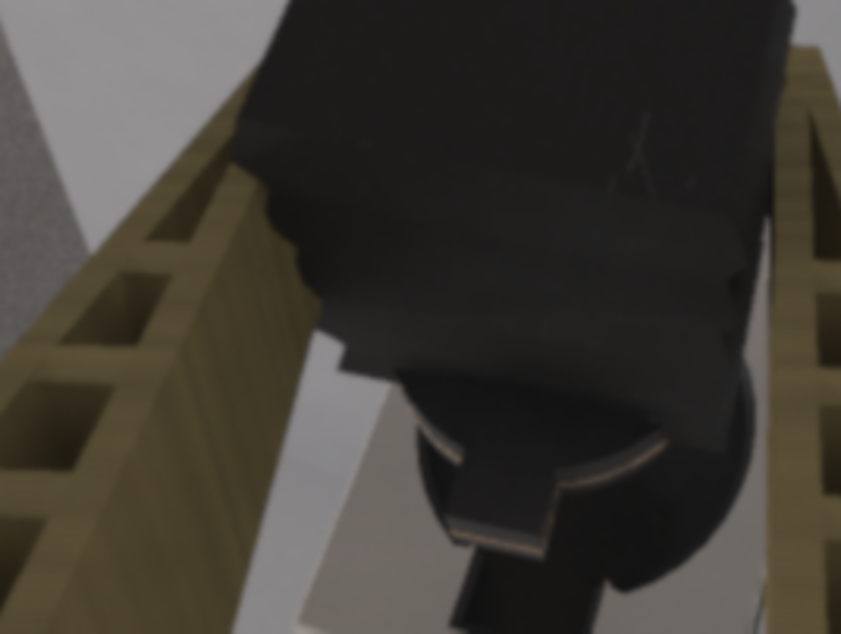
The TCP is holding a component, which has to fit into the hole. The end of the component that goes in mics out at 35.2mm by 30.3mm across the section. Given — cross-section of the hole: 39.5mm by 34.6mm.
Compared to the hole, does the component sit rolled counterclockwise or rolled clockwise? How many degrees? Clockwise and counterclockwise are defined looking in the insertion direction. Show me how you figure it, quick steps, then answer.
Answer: Across its leading end, its midline runs from (415, 301) to (710, 361)
Matched to the hole, that would run from (418, 291) to (707, 371)
So it's rolled about 4° counterclockwise
So: 4° counterclockwise

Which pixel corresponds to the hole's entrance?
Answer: (586, 416)

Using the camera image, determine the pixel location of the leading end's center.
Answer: (561, 331)

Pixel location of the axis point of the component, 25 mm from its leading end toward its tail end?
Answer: (545, 218)

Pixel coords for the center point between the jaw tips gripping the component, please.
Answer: (556, 114)

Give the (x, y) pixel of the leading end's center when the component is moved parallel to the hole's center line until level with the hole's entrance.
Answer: (582, 414)
